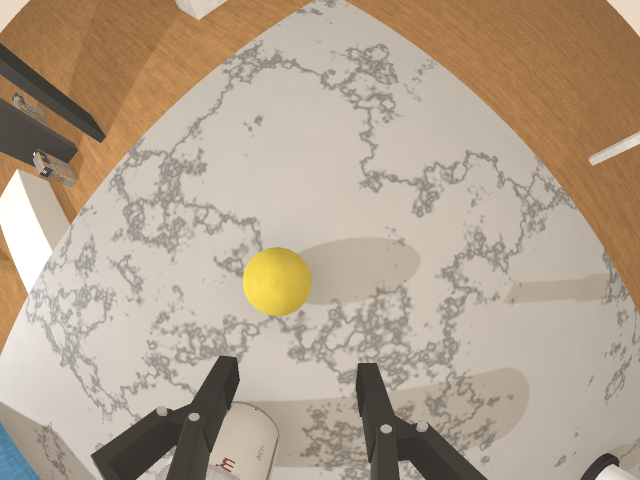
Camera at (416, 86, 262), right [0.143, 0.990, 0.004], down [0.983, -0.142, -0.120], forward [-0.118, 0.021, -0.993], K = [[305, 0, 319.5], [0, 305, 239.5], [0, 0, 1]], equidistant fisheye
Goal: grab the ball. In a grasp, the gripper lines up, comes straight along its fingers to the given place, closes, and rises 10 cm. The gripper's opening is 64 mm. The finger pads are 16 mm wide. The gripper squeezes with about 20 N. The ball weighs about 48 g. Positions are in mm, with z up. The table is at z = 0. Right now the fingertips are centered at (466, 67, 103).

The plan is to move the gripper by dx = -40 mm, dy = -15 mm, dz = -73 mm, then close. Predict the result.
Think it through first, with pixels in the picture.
Open fingertips: (236, 293) and (318, 297)
Their height above the table: 30 mm
Way in: clear.
The fingers overlap it by 21 mm from their tips.
Width at the pads: 50 mm
Once gripped, the pads press on it about 15° from head-on.
Weight: about 48 g
Center of mass: (277, 281)
The pads can hold that.
Answer: It's held firmly, and lifts cleanly.
